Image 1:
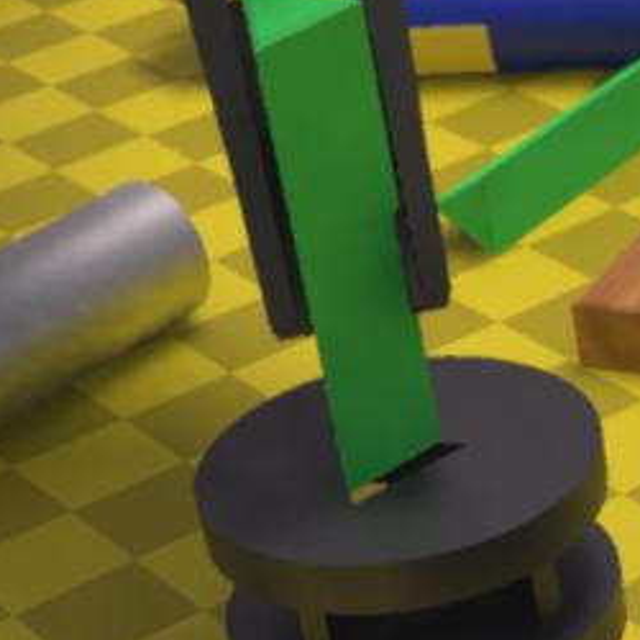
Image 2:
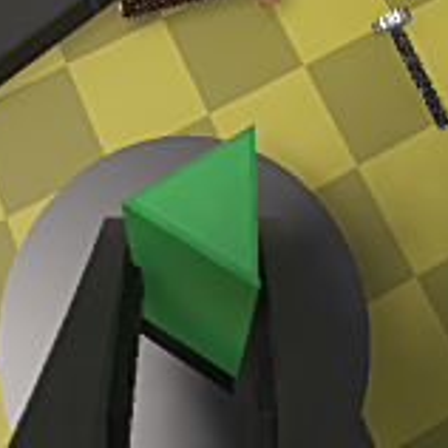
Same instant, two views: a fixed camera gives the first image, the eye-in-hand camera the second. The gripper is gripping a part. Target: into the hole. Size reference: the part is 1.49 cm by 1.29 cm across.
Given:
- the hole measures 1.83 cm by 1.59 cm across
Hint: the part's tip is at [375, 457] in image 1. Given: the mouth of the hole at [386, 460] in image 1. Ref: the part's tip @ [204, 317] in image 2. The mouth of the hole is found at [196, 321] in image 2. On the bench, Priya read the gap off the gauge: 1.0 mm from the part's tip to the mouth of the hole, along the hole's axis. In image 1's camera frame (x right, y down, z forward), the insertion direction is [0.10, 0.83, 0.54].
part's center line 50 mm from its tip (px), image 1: [305, 110]
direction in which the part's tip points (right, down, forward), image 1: [0.08, 0.76, 0.64]
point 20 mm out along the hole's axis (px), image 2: [194, 315]
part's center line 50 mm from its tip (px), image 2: [209, 233]
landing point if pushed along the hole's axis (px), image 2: [204, 318]
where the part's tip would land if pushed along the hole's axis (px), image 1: [376, 463]
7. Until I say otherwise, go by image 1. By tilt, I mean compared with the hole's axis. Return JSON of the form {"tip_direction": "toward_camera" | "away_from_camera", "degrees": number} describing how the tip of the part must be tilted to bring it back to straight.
{"tip_direction": "toward_camera", "degrees": 7}
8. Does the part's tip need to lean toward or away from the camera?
It needs to lean toward the camera.
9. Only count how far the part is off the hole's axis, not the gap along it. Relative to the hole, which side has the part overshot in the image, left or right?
Left
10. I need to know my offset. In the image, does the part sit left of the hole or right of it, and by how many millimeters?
Left of it, 1.2 mm
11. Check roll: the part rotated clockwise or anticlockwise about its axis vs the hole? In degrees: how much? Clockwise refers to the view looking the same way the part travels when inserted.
0 degrees
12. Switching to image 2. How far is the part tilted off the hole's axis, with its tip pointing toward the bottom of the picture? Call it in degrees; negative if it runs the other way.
7
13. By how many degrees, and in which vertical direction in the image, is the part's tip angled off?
7° down
